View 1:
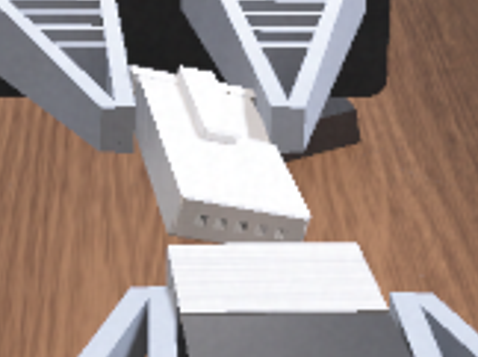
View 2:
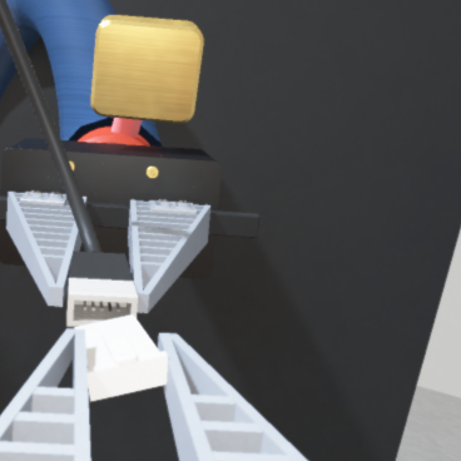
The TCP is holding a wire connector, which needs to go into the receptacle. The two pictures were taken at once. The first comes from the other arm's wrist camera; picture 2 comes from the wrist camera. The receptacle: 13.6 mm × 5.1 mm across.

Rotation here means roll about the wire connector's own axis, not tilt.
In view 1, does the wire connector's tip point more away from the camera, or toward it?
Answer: Toward
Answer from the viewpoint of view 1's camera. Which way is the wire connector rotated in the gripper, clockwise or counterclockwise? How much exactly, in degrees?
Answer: Clockwise, 14 deg
